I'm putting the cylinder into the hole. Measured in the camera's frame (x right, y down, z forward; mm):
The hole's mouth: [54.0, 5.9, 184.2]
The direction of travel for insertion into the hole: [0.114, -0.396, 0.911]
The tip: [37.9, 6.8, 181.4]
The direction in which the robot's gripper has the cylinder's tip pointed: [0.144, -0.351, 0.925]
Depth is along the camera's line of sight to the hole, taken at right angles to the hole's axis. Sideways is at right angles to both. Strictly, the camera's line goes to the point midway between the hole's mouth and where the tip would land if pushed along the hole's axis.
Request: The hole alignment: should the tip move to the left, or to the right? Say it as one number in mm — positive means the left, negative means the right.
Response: -14.7

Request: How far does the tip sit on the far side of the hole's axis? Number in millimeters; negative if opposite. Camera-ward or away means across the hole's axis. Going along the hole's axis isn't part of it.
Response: -5.3

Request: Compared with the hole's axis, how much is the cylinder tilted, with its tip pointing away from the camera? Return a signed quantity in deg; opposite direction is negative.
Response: +3

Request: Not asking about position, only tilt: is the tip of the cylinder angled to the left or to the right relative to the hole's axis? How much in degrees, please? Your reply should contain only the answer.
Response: 1 degree right
